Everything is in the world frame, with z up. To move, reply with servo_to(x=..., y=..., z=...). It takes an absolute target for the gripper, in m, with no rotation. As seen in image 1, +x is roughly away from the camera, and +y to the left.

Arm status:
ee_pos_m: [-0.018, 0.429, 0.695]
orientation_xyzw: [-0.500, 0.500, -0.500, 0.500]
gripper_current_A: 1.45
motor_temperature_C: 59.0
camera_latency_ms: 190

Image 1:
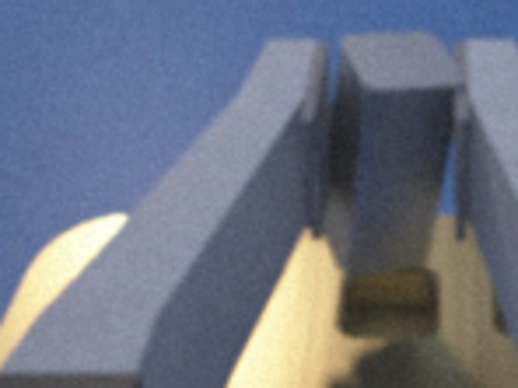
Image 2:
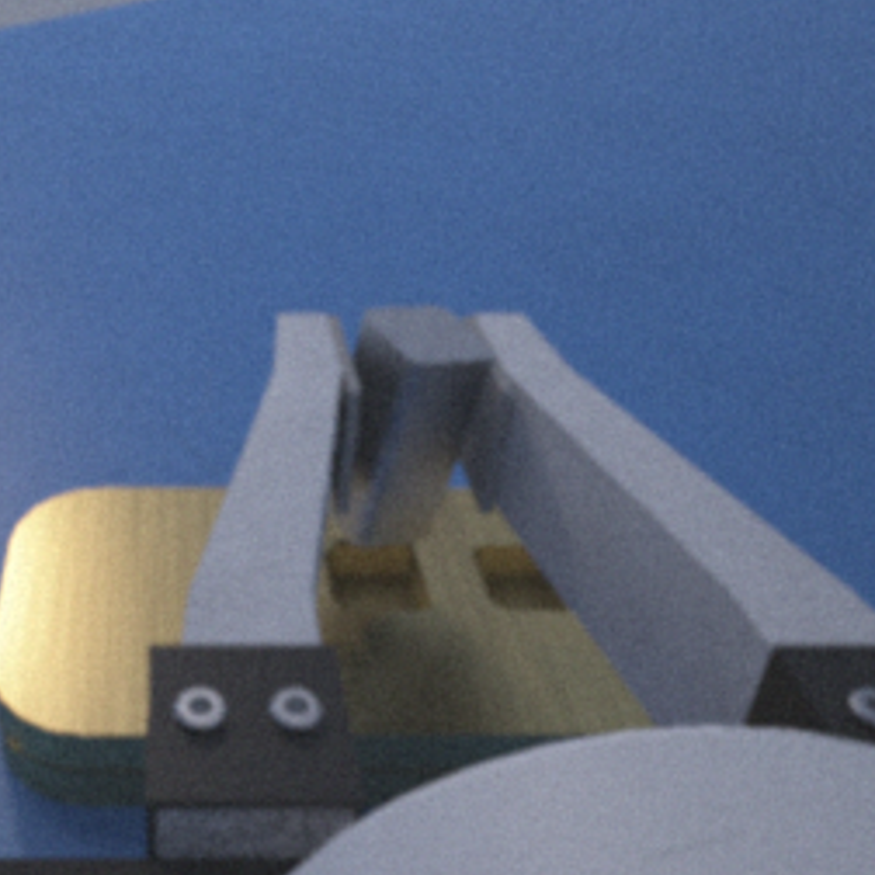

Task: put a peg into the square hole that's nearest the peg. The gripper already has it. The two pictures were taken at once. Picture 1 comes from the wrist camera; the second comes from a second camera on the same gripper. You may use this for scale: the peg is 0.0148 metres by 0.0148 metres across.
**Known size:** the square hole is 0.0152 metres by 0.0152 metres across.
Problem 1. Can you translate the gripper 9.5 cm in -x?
servo_to(x=-0.113, y=0.429, z=0.695)
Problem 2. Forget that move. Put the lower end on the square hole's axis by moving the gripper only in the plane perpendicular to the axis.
servo_to(x=-0.018, y=0.427, z=0.695)
